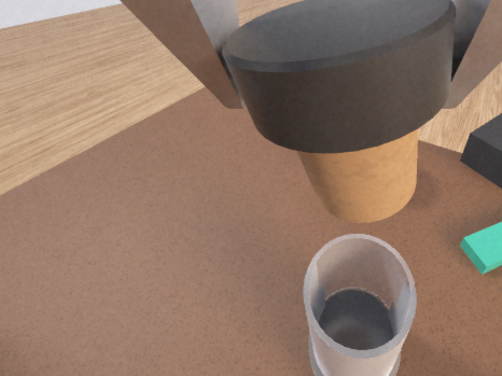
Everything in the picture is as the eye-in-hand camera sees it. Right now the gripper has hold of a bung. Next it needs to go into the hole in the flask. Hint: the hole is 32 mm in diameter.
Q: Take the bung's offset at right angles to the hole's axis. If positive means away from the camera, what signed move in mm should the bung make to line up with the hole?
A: -16 mm
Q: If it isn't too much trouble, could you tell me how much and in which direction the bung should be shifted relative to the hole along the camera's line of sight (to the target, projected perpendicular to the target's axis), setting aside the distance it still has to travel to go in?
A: 16 mm toward the camera
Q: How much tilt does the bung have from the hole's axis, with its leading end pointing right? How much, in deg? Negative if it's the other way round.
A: 10
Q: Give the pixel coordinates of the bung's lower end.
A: [364, 177]
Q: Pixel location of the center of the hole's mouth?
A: [359, 285]
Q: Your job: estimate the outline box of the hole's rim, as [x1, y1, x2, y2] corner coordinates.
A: [309, 238, 410, 350]
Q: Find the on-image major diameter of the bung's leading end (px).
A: 102 px
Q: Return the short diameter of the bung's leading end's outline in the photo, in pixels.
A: 78 px
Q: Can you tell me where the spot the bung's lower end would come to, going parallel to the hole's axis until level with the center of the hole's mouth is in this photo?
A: [359, 238]
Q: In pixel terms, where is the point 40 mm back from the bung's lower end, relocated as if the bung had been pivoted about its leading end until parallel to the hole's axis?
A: [374, 44]
